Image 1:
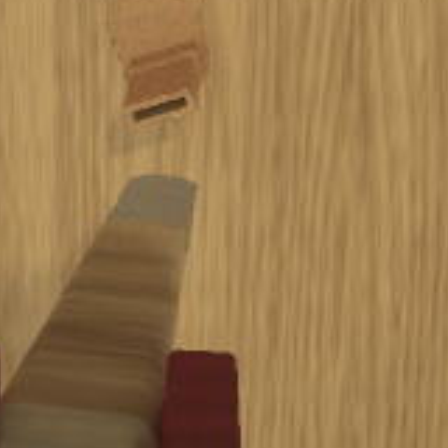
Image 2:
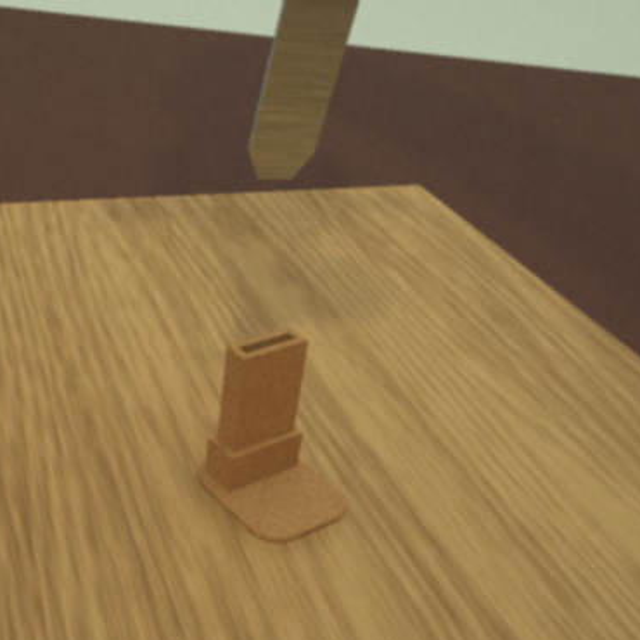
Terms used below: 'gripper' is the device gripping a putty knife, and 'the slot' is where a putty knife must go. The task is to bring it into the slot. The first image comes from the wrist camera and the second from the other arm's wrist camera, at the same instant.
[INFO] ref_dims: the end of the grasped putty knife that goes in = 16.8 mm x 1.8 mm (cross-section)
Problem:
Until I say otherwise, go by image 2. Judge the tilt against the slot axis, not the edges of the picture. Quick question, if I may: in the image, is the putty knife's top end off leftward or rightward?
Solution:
It is off 7° rightward.
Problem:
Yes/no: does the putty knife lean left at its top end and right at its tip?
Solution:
no
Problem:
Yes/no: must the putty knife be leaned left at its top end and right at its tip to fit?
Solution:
yes
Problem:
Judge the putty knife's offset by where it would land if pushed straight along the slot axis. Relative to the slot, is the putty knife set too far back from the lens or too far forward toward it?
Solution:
Too far forward toward the lens, 4.0 mm.
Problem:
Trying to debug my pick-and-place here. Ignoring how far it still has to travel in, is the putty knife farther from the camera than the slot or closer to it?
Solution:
Closer
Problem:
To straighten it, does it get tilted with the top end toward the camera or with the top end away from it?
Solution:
Top away
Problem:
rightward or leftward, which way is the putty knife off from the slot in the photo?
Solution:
leftward
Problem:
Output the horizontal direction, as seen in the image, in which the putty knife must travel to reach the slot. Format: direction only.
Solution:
right
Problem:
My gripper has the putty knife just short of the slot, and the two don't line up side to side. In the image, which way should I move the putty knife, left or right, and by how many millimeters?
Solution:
Right, 4.1 mm
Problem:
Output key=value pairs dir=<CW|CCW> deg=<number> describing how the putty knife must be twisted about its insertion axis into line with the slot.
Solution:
dir=CCW deg=22
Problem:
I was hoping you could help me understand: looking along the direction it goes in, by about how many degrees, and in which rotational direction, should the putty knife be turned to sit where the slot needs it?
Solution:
22° counterclockwise
